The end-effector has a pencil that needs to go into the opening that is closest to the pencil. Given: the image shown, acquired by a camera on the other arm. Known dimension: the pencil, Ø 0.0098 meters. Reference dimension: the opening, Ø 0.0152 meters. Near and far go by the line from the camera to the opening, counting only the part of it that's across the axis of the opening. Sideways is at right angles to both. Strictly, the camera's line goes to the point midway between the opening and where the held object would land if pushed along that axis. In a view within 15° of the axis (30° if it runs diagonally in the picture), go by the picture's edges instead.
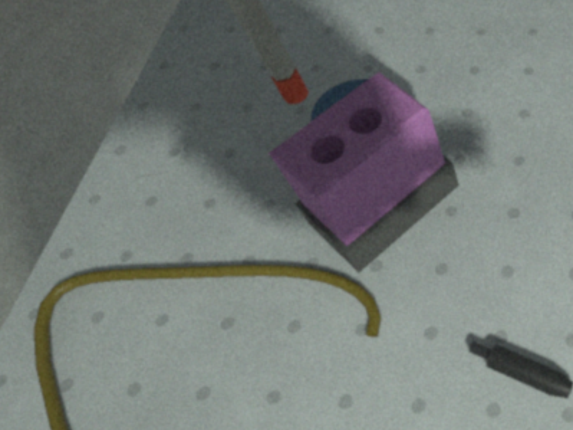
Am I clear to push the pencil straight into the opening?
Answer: Yes. It's lined up and straight, so slide it straight in.
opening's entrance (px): [327, 148]
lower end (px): [296, 96]
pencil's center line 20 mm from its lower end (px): [277, 60]
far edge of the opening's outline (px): [320, 136]
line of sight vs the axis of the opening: 41 deg
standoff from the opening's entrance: 36.4 mm
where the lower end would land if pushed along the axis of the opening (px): [326, 150]
